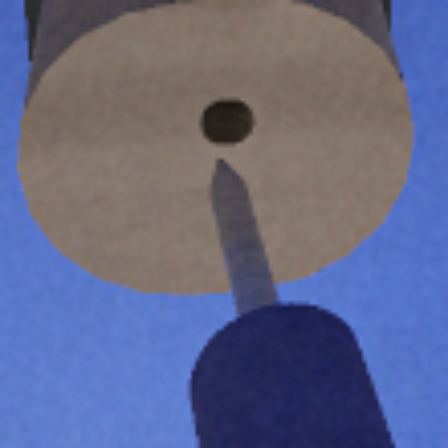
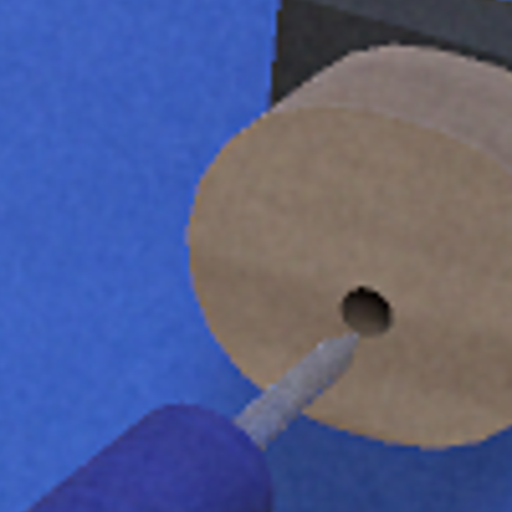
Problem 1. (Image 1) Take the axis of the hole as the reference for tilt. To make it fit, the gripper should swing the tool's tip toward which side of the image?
Right
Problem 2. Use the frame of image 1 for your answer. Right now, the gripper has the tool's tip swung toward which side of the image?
Left
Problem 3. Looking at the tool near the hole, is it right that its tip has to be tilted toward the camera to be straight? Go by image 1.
Yes
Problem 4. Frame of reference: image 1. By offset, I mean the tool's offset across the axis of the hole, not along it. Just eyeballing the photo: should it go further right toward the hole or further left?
It should go further right.
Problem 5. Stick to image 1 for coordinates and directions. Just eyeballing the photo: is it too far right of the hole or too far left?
It's too far left.
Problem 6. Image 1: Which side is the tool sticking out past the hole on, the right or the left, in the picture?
left
